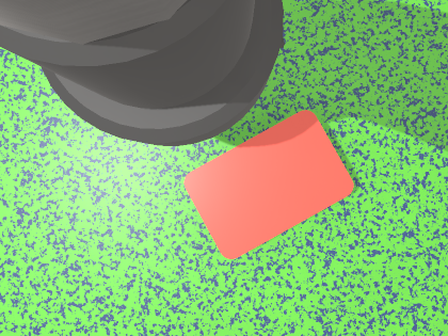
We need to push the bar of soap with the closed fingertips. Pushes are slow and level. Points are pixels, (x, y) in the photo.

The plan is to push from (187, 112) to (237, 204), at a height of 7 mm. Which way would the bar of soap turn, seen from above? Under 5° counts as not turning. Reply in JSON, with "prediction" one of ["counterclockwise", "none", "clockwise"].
{"prediction": "counterclockwise"}
